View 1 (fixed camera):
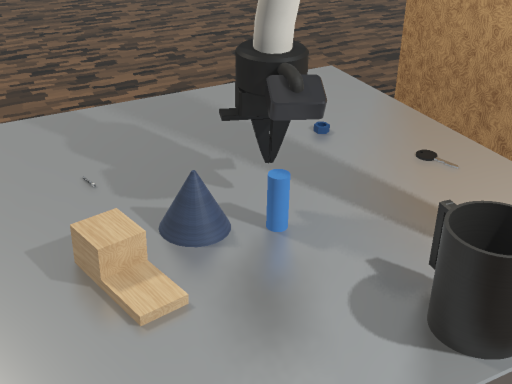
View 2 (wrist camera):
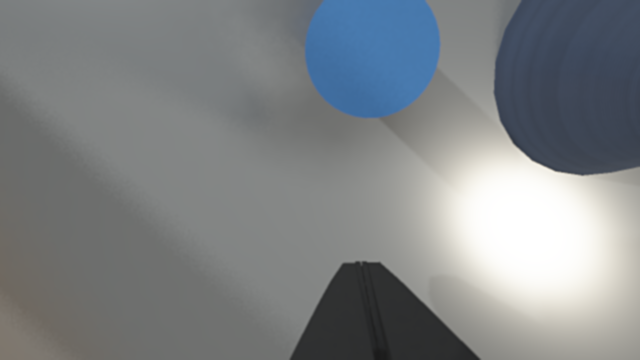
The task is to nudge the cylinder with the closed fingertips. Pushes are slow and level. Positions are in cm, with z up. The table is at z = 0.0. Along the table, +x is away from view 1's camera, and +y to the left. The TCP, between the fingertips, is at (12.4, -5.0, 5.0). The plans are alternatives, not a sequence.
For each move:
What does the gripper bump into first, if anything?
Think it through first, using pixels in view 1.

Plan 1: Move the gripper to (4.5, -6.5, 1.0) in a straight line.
Path of the gripper's tip: (268, 161) to (283, 231)
Height above the table: 5.0 cm to 1.0 cm
After 4.2 cm, a finger hits the cylinder at (276, 169).
Answer: The cylinder

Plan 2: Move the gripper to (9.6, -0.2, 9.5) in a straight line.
Path of the gripper's tip: (268, 161) to (224, 134)
Height above the table: 5.0 cm to 9.5 cm
Nothing is in the way.
Answer: Nothing
